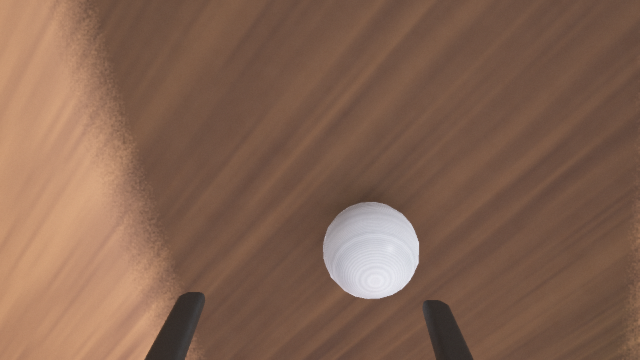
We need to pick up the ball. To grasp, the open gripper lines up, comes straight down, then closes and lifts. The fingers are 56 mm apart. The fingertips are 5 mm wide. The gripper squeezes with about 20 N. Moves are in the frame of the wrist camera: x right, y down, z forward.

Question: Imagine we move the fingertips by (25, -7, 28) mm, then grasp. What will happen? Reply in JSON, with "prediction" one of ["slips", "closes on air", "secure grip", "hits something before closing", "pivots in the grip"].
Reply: {"prediction": "secure grip"}

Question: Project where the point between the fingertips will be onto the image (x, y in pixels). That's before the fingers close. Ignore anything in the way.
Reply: (391, 256)

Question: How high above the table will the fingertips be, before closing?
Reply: 19 mm

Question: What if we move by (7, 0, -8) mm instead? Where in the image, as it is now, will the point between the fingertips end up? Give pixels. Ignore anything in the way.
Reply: (342, 312)

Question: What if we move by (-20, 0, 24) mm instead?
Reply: (251, 279)

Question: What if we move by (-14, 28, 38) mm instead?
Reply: (276, 350)

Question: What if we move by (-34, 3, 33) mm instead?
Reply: (213, 282)

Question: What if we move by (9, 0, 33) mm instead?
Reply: (342, 273)

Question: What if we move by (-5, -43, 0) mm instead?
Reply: (295, 133)
